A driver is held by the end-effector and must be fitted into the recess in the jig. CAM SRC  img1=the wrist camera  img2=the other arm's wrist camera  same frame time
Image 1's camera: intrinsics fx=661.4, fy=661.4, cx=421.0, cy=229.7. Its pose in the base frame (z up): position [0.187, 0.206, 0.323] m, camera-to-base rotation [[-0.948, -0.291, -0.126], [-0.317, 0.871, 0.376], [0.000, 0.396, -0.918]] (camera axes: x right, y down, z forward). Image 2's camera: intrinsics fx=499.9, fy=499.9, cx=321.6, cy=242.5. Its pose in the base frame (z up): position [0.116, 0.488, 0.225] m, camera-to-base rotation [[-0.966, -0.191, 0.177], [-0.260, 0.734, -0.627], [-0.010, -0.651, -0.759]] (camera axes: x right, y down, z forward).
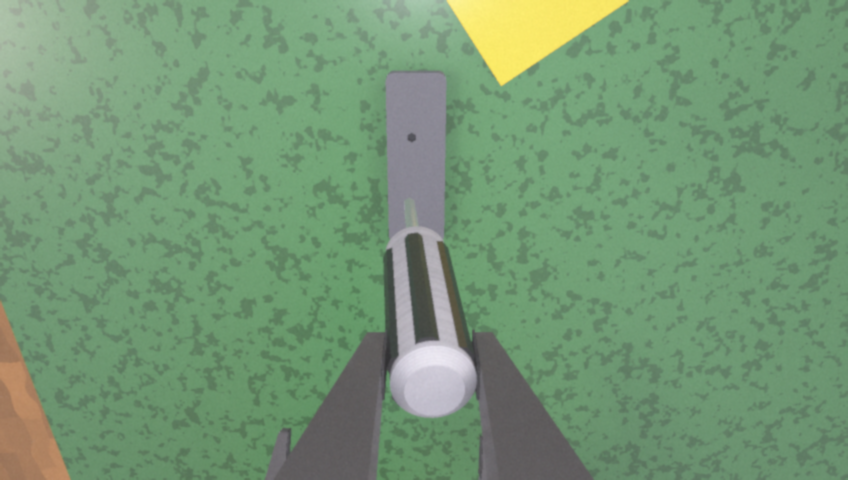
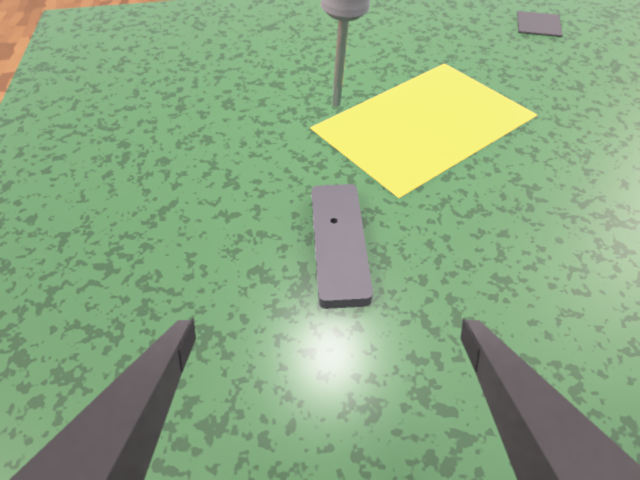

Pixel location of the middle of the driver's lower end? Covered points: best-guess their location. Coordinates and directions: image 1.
[409, 202]
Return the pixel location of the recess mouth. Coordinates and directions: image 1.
[411, 137]
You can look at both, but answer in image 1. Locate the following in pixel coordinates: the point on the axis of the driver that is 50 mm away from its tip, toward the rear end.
[417, 260]
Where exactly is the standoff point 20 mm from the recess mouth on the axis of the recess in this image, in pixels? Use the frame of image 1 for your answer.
[411, 149]
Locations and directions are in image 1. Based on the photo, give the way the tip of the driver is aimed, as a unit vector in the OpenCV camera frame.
[-0.07, -0.40, 0.92]
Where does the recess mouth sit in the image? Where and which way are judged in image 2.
[334, 220]
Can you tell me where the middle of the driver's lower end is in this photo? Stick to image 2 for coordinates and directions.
[336, 104]
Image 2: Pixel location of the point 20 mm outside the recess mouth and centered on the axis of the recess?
[334, 196]
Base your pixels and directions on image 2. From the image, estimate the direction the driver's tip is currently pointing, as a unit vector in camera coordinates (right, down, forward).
[-0.06, 0.65, 0.76]
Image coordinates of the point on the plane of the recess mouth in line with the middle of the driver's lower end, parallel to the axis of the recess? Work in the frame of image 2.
[334, 224]
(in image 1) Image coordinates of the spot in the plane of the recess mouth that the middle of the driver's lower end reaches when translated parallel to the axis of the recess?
[412, 143]
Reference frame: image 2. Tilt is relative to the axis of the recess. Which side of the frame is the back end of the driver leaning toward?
Right
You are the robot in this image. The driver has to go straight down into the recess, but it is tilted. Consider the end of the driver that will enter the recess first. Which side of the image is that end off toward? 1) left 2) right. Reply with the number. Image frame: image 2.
1
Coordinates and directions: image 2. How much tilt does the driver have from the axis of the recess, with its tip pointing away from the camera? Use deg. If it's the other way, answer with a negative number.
0
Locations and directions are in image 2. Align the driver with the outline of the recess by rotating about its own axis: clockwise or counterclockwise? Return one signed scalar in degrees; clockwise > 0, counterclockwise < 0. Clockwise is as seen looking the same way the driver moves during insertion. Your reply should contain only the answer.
0
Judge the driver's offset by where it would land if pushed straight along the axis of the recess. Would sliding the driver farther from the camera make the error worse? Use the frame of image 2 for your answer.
No
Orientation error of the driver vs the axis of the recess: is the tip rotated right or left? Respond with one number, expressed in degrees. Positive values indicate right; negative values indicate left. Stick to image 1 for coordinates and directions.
-4
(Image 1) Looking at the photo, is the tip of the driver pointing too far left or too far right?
It's pointing too far left.
